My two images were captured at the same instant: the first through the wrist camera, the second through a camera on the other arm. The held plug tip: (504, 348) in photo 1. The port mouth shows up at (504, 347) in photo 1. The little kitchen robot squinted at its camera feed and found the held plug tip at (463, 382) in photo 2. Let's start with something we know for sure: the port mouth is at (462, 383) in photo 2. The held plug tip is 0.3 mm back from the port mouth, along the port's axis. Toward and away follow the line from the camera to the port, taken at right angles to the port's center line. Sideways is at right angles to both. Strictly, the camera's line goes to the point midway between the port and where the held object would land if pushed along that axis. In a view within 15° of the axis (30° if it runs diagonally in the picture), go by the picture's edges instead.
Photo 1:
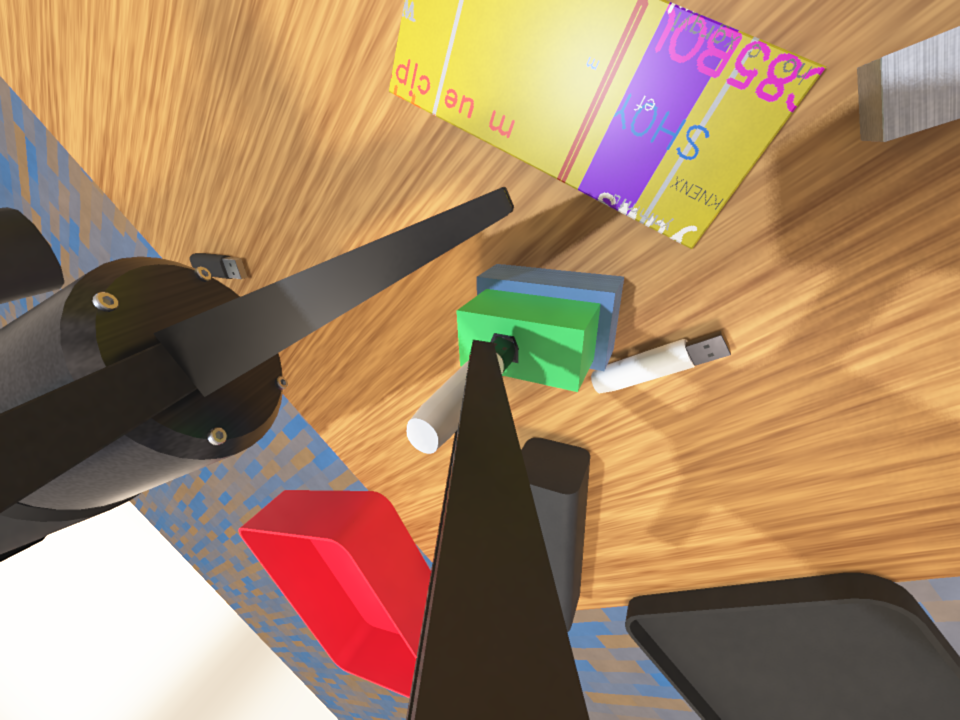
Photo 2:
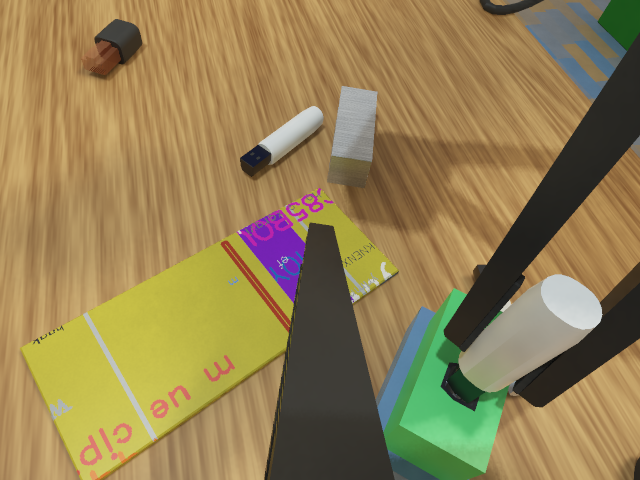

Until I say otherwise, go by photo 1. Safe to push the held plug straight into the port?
Not yet. Turn the held plug 13.5° anticlockwise, as seen from its back end. Then guide it straight in.

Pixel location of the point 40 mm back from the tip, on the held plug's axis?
(442, 414)

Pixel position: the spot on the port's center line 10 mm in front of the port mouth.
(491, 360)

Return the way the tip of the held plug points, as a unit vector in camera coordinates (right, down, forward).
[0.45, -0.46, 0.76]

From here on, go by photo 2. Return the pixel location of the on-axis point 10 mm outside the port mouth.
(477, 371)

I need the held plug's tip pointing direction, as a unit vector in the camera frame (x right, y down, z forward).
[-0.11, 0.54, 0.83]

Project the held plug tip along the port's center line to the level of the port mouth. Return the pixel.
(462, 382)

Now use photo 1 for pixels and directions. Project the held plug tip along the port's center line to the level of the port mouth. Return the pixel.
(504, 347)
